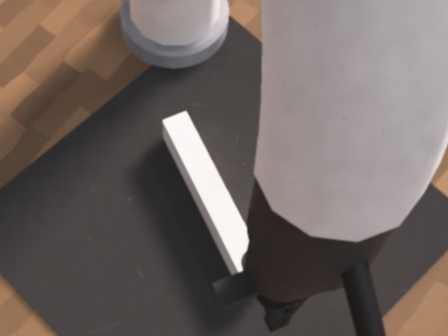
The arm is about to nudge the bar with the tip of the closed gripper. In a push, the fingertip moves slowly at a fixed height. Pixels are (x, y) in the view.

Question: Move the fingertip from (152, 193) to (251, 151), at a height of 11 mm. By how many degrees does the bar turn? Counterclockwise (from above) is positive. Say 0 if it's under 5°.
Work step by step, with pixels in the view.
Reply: In the view, it goes mostly right.
The center of mass is at (213, 201).
The push's line passes above the center of mass.
Pushing right, above the center of mass, turns it clockwise.
Answer: -44
